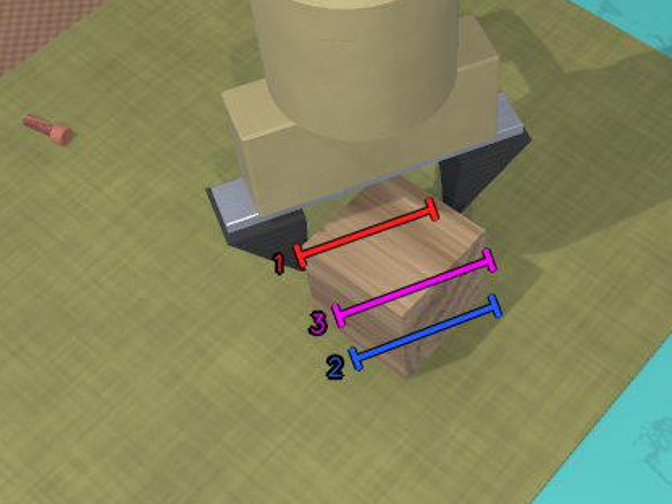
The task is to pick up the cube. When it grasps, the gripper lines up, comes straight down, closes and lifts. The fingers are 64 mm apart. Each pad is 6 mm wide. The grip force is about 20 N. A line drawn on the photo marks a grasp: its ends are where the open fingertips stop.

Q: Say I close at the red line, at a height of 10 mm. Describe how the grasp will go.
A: It slips out as the fingers close.
